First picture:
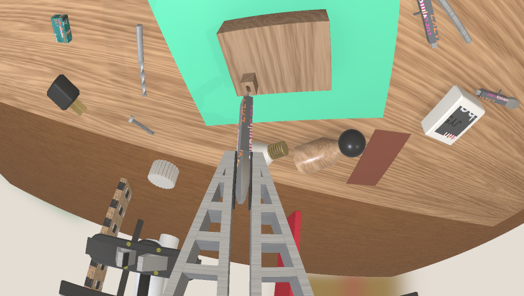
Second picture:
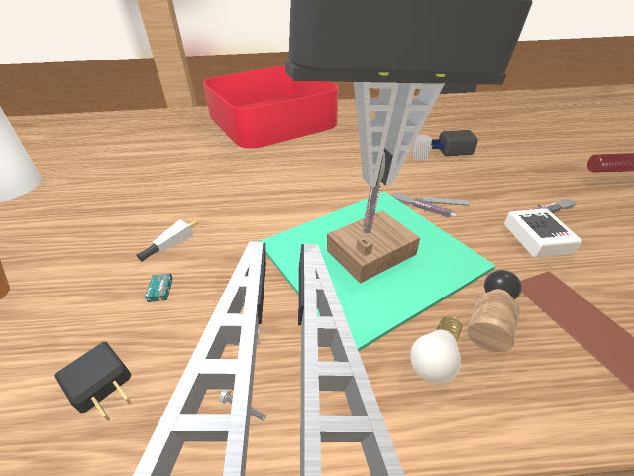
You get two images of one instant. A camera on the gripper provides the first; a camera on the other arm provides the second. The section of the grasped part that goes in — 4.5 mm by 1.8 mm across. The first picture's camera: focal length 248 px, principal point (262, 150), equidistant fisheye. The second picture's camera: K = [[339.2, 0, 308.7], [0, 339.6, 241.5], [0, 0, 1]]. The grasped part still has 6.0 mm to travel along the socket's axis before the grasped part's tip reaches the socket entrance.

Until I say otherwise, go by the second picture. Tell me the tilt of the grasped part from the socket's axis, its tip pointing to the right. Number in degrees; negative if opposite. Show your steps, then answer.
Tip at (365, 235)
30 mm back along its center line: (372, 201)
If it were straight, that would be at (368, 202)
The difference has a component of 3.8 px to the right
At about 1.43 px/mm, that's 3.8 / 1.43 = 2.7 mm
Its back end leans asin(2.7 / 30) = 5° that way, so its tip points to the left
Final answer: -5
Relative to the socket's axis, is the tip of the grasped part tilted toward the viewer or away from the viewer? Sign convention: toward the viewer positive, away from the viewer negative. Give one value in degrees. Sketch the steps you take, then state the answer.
If it were straight, the grasped part would be seen about 51° from end-on
It's seen about 56° from end-on
Its back end leans 56 - 51 = 5° away from the viewer, so its tip points toward the viewer
Final answer: 5
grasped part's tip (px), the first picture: (246, 95)
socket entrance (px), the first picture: (248, 89)
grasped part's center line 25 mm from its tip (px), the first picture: (245, 126)
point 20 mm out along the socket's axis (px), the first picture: (243, 112)
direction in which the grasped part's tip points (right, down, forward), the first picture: [-0.01, -0.78, 0.62]
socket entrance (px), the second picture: (364, 241)
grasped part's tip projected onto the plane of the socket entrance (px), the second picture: (364, 241)
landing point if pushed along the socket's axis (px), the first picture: (248, 88)
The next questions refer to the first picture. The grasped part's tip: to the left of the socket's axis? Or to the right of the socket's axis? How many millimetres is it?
0.1 mm left
